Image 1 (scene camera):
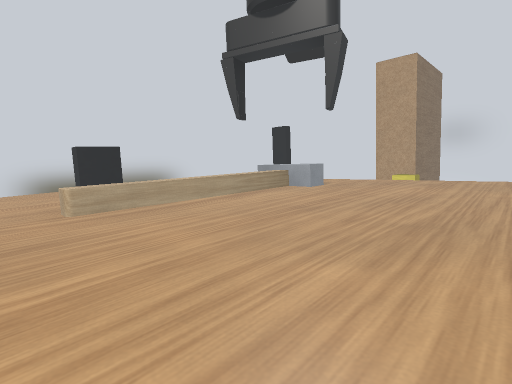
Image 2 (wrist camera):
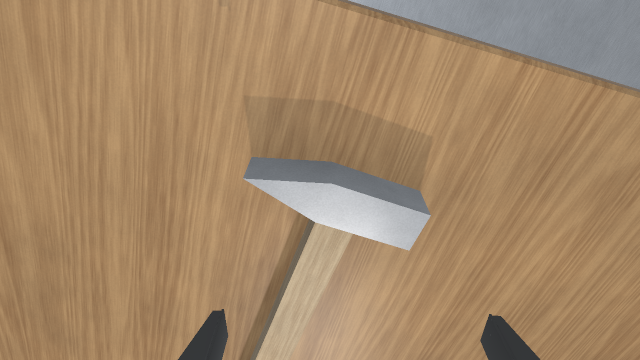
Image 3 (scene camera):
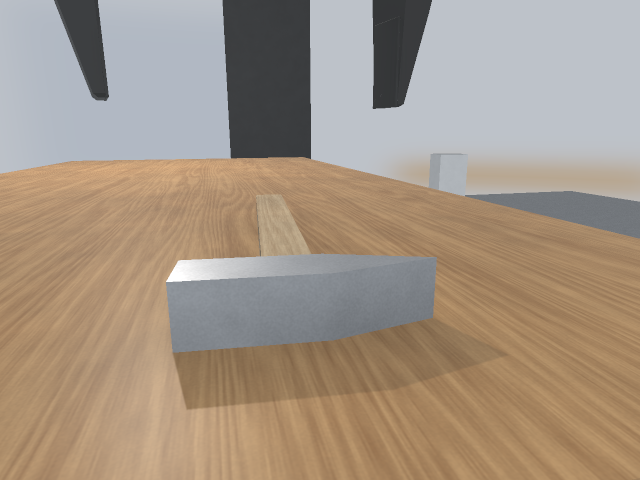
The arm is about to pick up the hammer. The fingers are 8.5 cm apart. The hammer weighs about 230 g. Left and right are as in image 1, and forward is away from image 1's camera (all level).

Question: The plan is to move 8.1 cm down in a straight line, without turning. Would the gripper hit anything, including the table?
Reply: Yes.
